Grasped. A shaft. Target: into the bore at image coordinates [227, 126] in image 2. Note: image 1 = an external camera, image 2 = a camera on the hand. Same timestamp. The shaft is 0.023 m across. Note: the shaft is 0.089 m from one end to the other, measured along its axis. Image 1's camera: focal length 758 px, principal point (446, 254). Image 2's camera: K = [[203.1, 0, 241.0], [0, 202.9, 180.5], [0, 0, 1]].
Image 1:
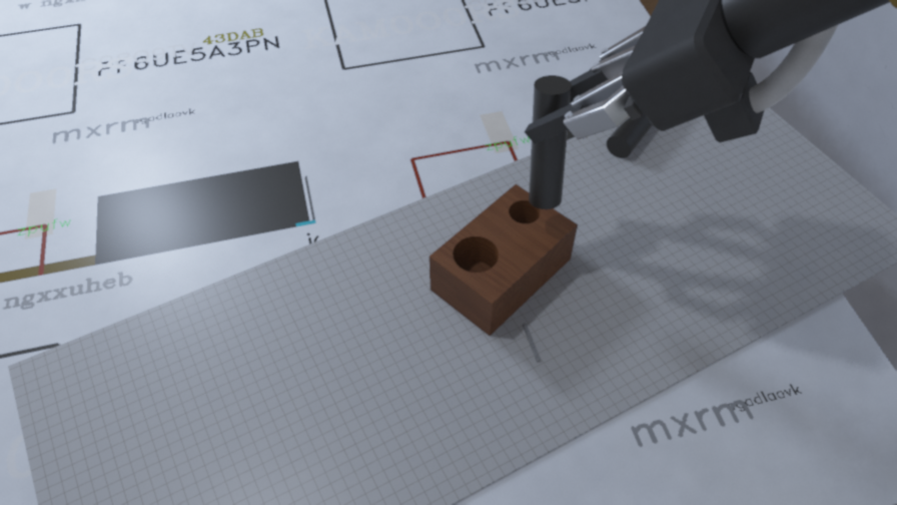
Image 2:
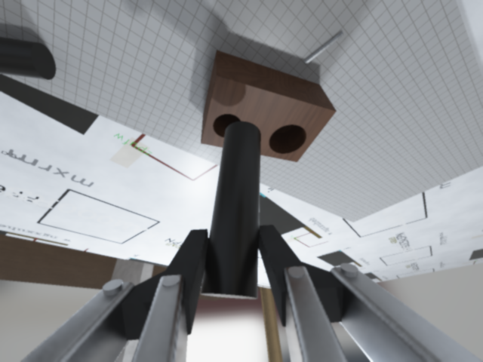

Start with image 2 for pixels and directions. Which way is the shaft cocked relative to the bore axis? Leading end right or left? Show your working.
Leading end at (242, 135)
50 mm back along its center line: (236, 207)
If it were straight, that would be at (250, 202)
The difference has a component of 14.2 px left
At about 2.03 px/mm, that's 14.2 / 2.03 = 7.0 mm
Its rear end leans asin(7.0 / 50) = 8° that way, so its leading end points right
=> right

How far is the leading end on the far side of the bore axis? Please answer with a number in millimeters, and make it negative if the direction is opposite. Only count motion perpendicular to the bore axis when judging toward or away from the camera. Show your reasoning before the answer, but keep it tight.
Image 2: leading end at (242, 135), bore at (227, 126)
Image 1: leading end at (545, 199), bore at (524, 211)
Let g be the gap along the axis, d the offset away from image 2's camera, and s the offset to the right in image 2
s ≈ 10.2 mm
In image 2 it looks 5.6 mm out along the axis: 0.6 g + 0.8 d - 0.04 s = 5.6
In image 1 it looks 13.2 mm across the axis (right is positive): -0.97 d - 0.24 s = 13.2
Solving: g = 31.5 mm, d = -16.1 mm
=> -16.1

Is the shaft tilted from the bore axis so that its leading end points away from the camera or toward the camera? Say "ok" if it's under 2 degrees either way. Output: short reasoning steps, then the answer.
If it were straight, the shaft would be seen about 39° from end-on
It's seen about 45° from end-on
Its rear end leans 45 - 39 = 6° away from the camera, so its leading end points toward the camera
=> toward

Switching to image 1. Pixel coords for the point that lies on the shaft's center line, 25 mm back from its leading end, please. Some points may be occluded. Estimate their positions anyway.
(547, 169)

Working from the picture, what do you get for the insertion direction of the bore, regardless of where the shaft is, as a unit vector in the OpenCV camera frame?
[0.00, 0.61, 0.79]

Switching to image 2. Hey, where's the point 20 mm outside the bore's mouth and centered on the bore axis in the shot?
(228, 143)

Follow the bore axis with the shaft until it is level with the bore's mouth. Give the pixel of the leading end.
(239, 107)

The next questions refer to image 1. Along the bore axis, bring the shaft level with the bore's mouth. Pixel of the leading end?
(540, 228)
